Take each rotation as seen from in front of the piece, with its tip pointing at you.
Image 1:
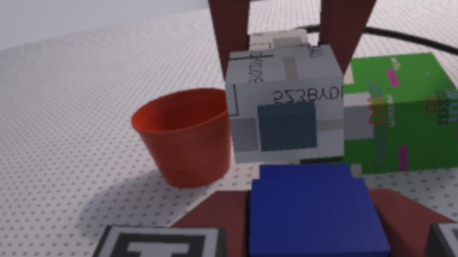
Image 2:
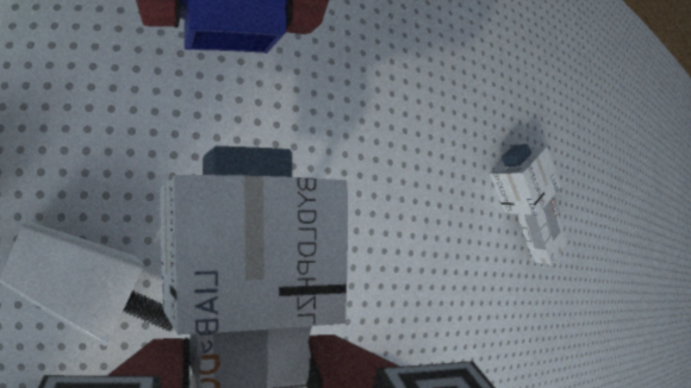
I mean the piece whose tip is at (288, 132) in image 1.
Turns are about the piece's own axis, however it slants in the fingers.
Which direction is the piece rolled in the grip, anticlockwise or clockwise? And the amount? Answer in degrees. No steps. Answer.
Anticlockwise, 10.4°

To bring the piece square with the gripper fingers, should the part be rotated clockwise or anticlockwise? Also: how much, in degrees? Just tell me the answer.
Clockwise, 10.4°
